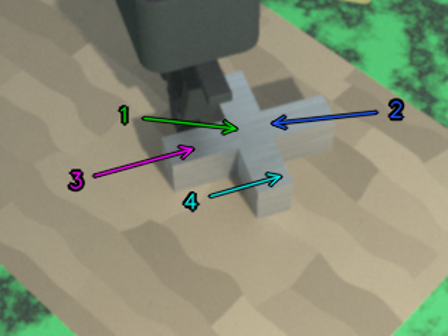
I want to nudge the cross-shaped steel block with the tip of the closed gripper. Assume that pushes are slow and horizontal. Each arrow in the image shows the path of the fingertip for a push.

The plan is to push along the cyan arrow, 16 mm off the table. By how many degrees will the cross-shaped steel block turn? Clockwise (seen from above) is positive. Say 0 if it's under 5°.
-27

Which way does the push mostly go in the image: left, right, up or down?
right

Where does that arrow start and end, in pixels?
From [210, 196] to [279, 176]
